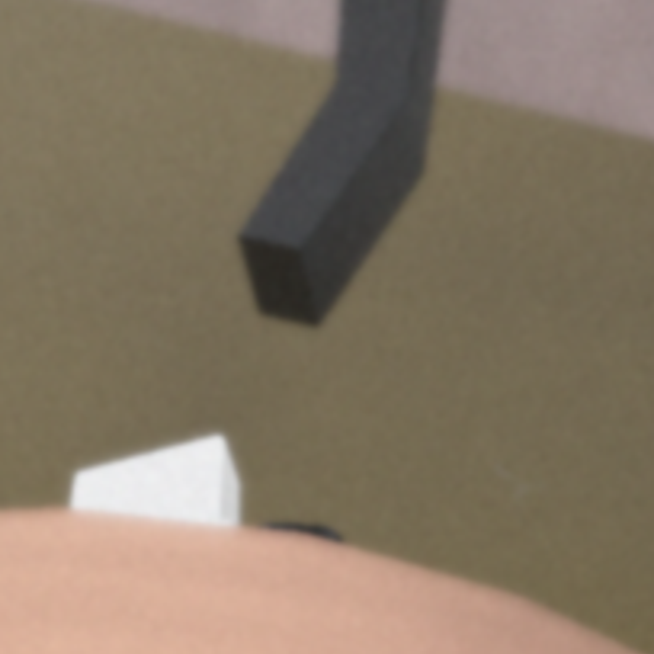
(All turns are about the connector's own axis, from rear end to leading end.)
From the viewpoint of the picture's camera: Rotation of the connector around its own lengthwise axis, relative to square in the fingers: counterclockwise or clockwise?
Counterclockwise
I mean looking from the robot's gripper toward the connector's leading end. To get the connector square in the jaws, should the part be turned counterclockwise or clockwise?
Clockwise
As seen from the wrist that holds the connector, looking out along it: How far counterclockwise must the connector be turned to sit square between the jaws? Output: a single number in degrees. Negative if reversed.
-18.8
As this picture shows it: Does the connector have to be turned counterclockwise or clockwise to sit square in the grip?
Clockwise
